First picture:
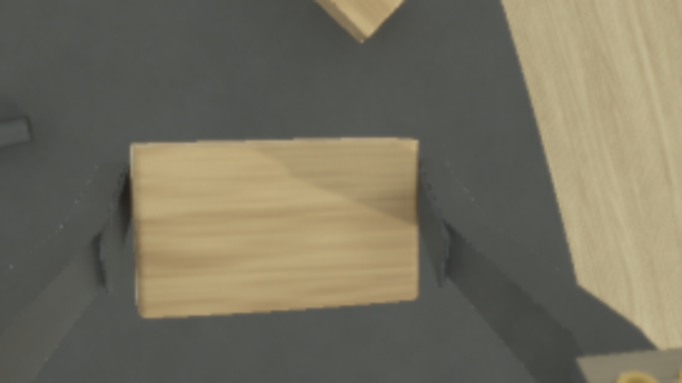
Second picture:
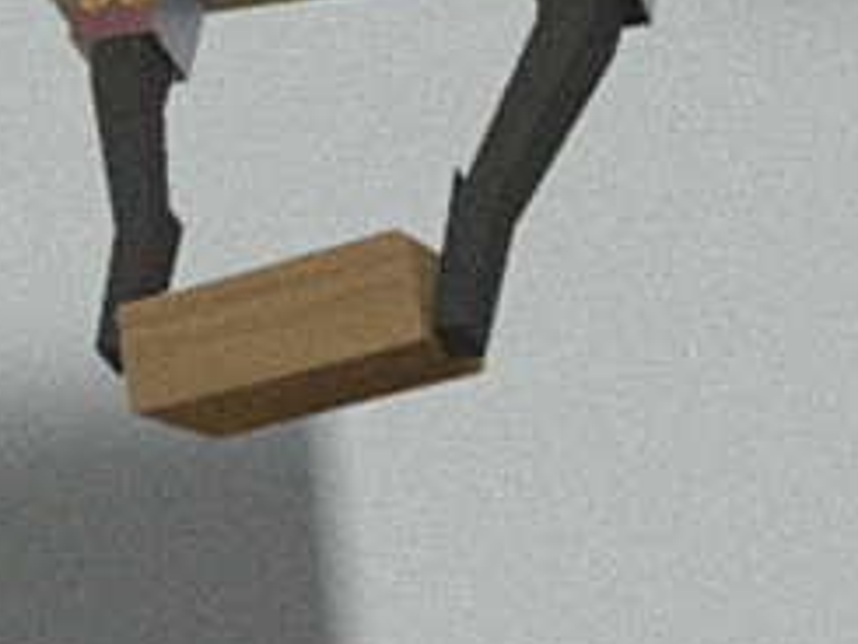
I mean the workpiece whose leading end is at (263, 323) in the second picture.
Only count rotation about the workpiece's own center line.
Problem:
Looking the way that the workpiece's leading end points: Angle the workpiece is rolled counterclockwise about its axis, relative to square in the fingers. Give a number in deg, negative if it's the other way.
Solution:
-11

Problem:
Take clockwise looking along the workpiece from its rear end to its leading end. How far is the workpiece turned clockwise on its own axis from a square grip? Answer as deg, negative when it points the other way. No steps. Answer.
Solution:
11

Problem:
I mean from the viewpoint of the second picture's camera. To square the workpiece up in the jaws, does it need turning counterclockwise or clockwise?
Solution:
clockwise

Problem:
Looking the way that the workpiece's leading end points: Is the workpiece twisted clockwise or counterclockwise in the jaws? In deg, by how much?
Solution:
clockwise, 11 degrees
